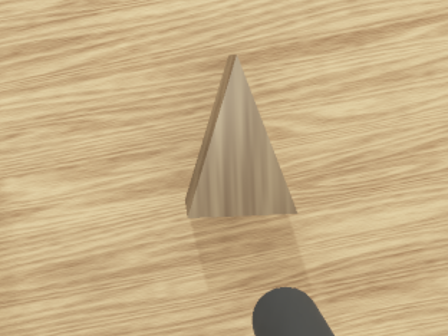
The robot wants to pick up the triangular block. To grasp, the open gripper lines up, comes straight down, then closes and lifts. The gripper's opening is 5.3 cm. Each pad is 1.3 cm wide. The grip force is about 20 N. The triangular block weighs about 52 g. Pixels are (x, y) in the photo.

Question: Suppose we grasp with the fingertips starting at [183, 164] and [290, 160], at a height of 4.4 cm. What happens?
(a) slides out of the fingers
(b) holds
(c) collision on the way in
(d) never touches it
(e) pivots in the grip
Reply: d
